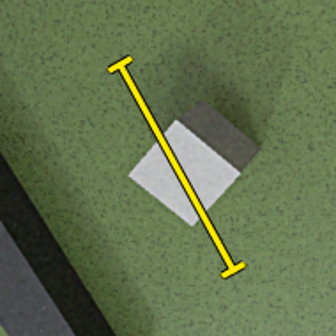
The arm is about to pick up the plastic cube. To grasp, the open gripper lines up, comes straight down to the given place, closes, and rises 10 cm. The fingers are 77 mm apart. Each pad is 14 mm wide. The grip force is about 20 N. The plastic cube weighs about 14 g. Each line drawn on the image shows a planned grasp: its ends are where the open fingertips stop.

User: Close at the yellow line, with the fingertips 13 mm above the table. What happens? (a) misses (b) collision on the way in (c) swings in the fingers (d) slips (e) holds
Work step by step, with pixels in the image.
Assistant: Open fingertips: [120, 64] and [233, 270]
Way in: clear.
The fingers overlap it by 12 mm from their tips.
Width at the pads: 29 mm
Once gripped, the pads press on it about 10° from head-on.
Weight: about 14 g
Center of mass: [198, 161], 7 mm horizontally from the middle of where it's gripped
The pads can hold that.
Answer: e
